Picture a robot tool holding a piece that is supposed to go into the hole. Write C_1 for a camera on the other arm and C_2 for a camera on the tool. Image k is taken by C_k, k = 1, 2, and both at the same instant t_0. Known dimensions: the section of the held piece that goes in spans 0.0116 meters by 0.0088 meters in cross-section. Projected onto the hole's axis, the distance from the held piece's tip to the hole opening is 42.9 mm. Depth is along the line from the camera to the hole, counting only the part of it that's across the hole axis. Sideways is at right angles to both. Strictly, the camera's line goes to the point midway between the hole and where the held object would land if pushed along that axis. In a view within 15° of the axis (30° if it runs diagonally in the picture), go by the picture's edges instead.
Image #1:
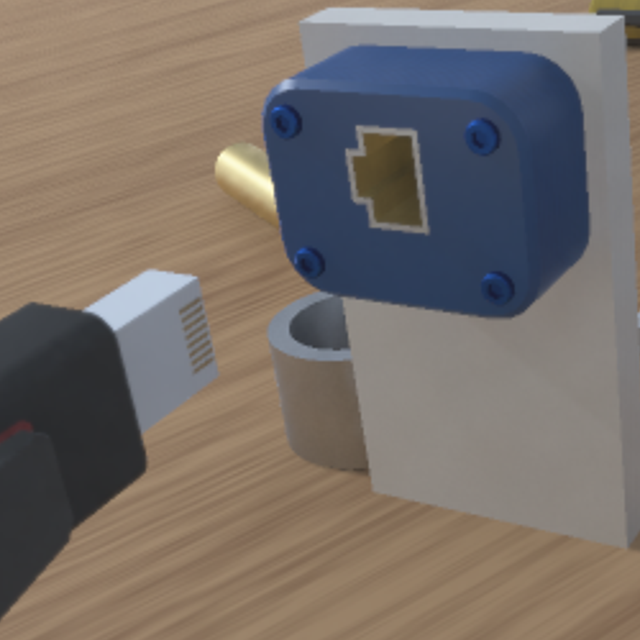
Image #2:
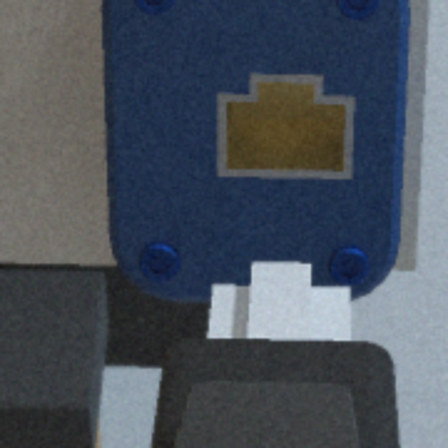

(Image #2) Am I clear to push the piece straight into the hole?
Yes. It's lined up and straight, so guide it straight in.
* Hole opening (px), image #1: [392, 180]
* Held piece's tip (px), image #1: [185, 322]
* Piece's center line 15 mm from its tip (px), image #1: [89, 388]
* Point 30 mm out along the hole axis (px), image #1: [256, 273]
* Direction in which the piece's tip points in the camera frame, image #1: [0.48, -0.46, 0.75]
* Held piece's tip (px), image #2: [281, 320]
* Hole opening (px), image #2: [285, 136]
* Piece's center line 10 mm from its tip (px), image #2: [279, 374]
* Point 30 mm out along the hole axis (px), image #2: [281, 255]
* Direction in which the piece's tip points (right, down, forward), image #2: [0.00, -0.51, 0.86]
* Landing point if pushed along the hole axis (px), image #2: [287, 139]
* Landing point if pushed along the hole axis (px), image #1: [394, 178]
